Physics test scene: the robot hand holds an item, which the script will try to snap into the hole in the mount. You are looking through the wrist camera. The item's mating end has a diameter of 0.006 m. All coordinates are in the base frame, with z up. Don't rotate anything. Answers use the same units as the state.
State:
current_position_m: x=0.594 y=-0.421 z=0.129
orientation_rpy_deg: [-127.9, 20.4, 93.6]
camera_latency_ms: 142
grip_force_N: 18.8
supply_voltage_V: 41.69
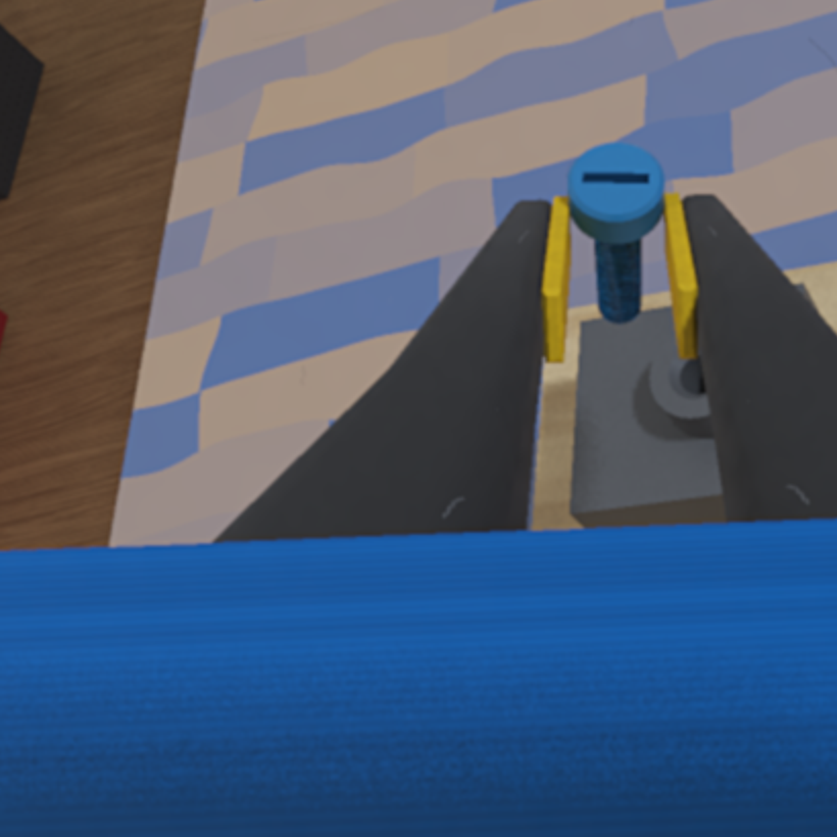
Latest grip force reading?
18.8 N
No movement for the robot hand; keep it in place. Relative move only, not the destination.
x=0.000 y=0.000 z=0.000
